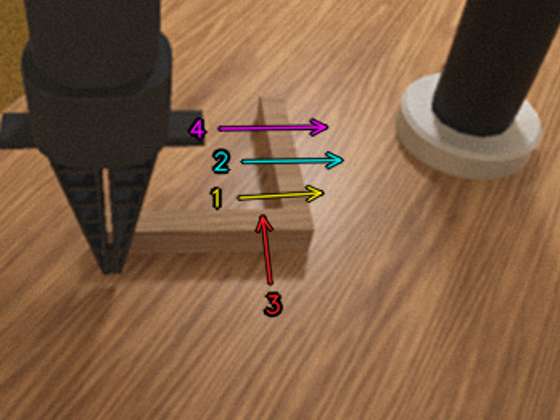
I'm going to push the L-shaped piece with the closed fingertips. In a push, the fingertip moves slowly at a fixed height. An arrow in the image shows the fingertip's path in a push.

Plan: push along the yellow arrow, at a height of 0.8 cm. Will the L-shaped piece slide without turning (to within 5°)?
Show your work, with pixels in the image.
The push goes from (239, 197) to (320, 192).
In the image, it goes mostly right.
The center of mass is at (240, 195).
The push's line passes through the center of mass.
Pushing right, through the center of mass, slides it with almost no turn.
Answer: Yes.
